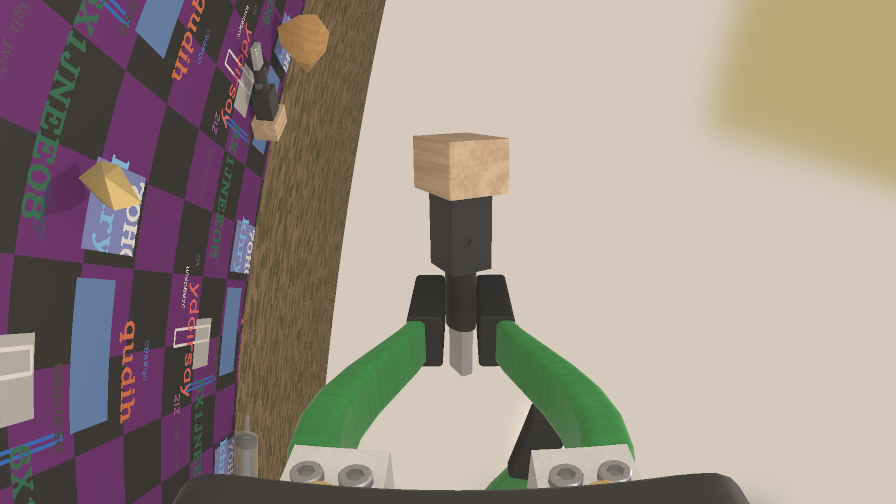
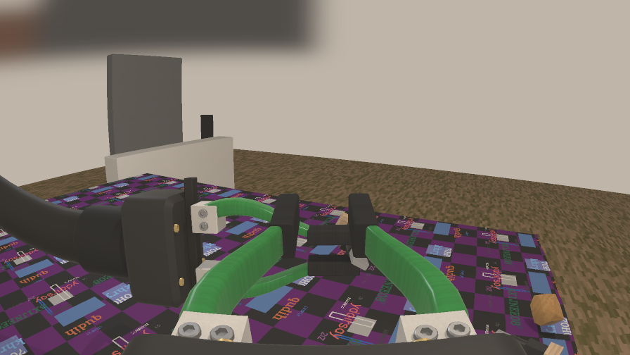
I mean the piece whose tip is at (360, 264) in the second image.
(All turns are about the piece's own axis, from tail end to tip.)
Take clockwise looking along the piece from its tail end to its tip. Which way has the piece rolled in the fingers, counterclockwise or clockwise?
Counterclockwise

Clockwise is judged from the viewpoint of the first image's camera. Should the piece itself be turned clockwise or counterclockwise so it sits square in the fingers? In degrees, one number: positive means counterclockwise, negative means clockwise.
-30

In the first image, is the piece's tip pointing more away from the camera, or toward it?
Away

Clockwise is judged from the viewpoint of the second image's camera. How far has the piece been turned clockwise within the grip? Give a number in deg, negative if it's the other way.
30

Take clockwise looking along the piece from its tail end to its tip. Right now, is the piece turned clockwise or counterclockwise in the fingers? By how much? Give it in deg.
Counterclockwise, 30 deg
